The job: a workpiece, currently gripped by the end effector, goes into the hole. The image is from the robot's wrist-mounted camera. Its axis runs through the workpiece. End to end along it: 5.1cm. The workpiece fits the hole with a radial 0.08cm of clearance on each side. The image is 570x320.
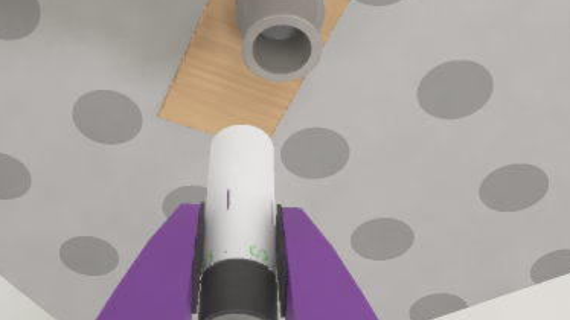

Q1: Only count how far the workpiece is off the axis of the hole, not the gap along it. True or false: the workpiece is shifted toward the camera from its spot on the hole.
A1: False
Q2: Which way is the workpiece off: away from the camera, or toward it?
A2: away
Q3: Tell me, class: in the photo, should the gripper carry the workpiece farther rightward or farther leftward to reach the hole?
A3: It should carry it farther rightward.
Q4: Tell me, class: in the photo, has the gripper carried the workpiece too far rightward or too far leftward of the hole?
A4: It has carried it too far leftward.
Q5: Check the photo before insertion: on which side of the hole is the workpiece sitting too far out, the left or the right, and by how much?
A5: The left, 10 mm
